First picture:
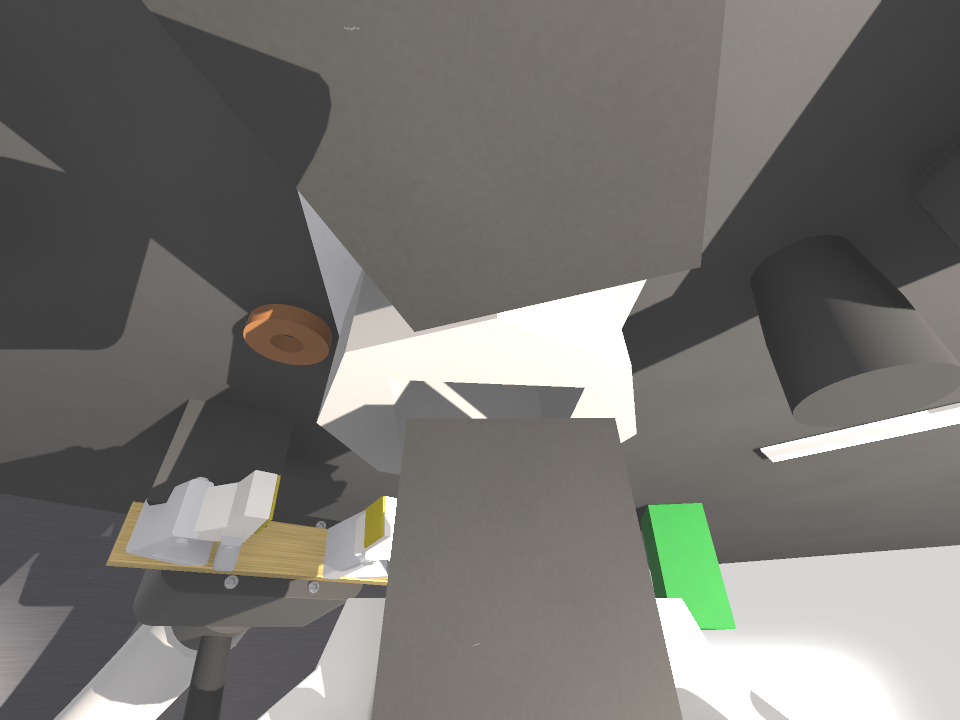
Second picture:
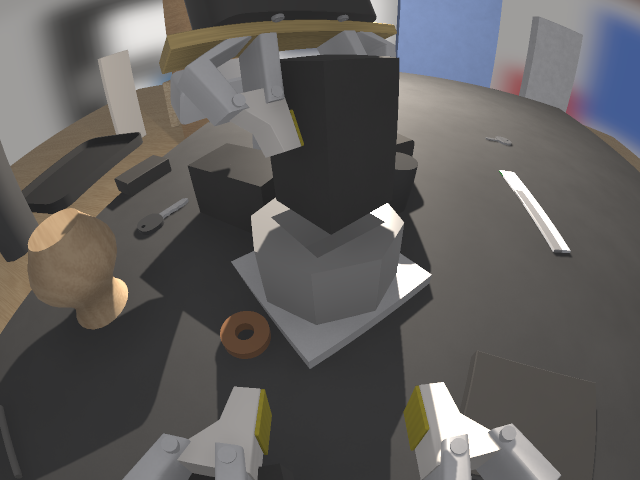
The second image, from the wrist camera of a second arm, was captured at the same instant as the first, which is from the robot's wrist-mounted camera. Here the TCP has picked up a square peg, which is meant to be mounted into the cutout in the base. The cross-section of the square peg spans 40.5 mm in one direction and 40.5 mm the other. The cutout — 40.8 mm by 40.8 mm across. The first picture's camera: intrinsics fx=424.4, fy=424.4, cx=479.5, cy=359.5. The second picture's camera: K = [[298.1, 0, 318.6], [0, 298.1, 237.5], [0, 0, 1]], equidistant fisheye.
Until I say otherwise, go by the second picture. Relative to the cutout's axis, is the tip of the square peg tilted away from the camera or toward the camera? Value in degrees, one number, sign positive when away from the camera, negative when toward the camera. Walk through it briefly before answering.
If it were straight, the square peg would be seen about 60° from end-on
It's seen about 60° from end-on
Its back end leans 60 - 60 = 0°
So: 0
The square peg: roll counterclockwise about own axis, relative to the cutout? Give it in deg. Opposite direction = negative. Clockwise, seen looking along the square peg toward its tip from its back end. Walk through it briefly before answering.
Across its tip, its midline runs from (300, 215) to (361, 186)
Matched to the cutout, that would run from (299, 214) to (363, 187)
So it's rolled about 4° counterclockwise
So: 4
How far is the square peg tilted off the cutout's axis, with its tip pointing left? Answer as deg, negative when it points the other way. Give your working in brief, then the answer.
Tip at (333, 199)
50 mm back along its center line: (330, 97)
If it were straight, that would be at (330, 97)
The difference has a component of 0.0 px right
At about 2.41 px/mm, that's 0.0 / 2.41 = 0.0 mm
Its back end leans asin(0.0 / 50) = 0° that way
So: 0
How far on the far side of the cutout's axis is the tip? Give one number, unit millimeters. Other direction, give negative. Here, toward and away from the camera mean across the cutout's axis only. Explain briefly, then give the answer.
The second picture: tip at (333, 199), cutout at (326, 219)
The first picture: tip at (505, 462), cutout at (481, 430)
Let g be the gap along the axis, d the offset away from the second picture's camera, and s the offset to the right in the second picture
s ≈ 3.9 mm
In the second picture it looks 9.5 mm out along the axis: 0.83 g + 0.56 d - 0.01 s = 9.5
In the first picture it looks 7.3 mm out along the axis: 0.88 g - 0.36 d + 0.31 s = 7.3
Solving: g = 8.6 mm, d = 4.2 mm
So: 4.2
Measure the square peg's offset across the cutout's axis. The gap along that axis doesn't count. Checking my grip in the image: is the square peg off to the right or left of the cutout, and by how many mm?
Right, 3.9 mm
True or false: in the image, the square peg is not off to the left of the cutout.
True
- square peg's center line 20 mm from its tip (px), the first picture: (509, 554)
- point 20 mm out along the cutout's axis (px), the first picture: (481, 512)
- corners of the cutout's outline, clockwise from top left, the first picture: (389, 379), (584, 387), (546, 467), (403, 462)
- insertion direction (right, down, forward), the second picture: [0.05, 0.79, 0.61]
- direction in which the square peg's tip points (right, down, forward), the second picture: [0.05, 0.79, 0.61]
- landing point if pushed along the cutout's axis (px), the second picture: (334, 214)
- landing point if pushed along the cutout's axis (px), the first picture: (504, 429)
